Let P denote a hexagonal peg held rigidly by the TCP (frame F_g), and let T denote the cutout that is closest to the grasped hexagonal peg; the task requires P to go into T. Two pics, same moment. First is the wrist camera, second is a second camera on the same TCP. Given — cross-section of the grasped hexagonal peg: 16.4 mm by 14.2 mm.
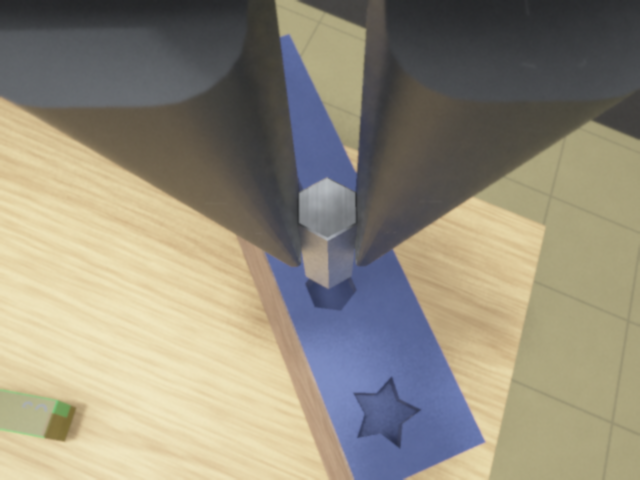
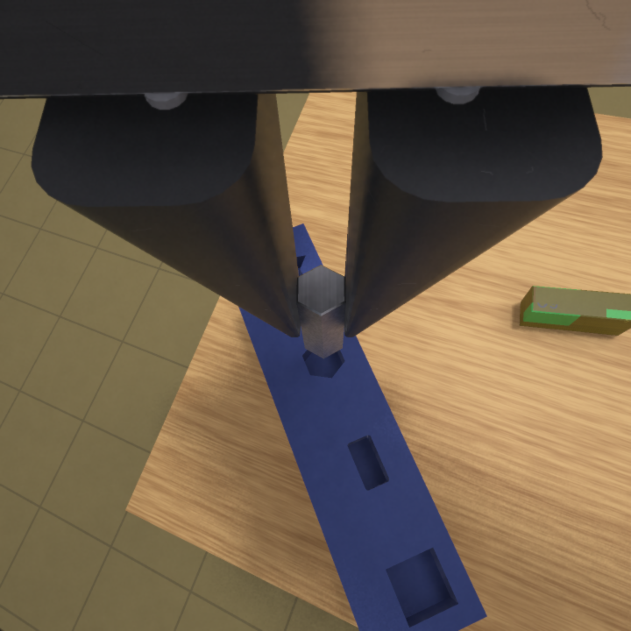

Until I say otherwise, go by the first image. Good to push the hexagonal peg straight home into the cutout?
No. Turn the hexagonal peg 22 degrees counterclockwise, as seen from its rear end. Then slide it straight in.
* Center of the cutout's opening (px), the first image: (330, 286)
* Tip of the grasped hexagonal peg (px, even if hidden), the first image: (328, 264)
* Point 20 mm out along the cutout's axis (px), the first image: (330, 271)
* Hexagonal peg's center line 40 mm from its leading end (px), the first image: (327, 215)
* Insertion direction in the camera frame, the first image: [0.02, 0.34, 0.94]
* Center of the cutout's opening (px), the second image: (323, 358)
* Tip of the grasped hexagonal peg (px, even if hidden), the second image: (323, 338)
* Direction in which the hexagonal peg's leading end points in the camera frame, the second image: [0.03, 0.36, 0.93]
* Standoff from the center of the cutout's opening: 27.8 mm
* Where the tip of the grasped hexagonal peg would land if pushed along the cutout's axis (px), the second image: (324, 358)
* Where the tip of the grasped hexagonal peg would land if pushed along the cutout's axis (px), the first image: (329, 286)

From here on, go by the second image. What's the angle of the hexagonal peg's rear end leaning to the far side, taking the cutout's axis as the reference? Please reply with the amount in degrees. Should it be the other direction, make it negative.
0
